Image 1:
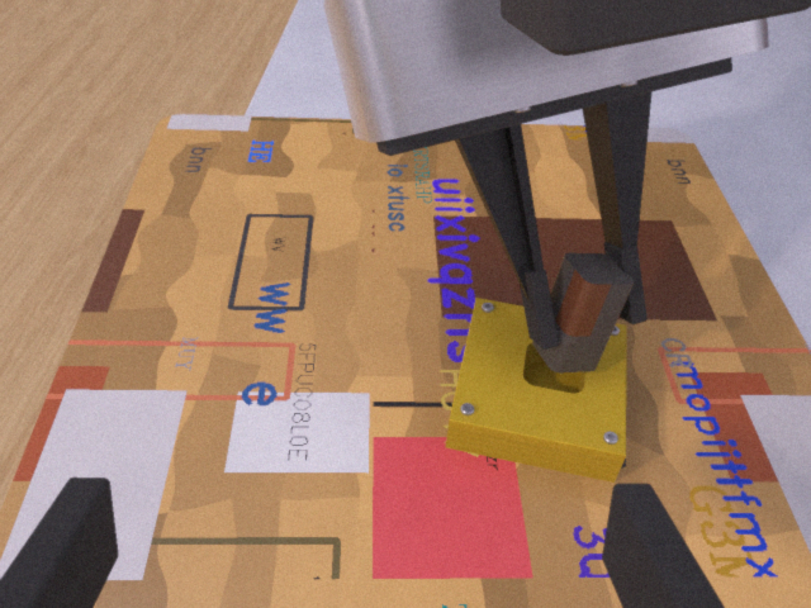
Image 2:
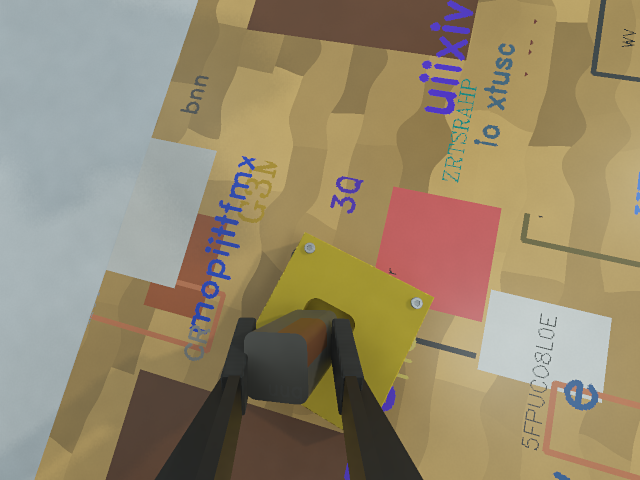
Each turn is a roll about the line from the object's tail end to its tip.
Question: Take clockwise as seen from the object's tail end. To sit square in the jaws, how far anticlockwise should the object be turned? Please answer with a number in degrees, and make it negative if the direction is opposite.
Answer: -3.2
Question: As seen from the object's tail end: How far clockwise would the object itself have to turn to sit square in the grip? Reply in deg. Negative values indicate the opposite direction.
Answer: +3.2
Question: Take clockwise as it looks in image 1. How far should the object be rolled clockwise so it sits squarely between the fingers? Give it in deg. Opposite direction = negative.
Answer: +3.2
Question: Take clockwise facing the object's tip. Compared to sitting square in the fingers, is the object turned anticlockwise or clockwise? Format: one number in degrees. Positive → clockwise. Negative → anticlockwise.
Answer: +3.2
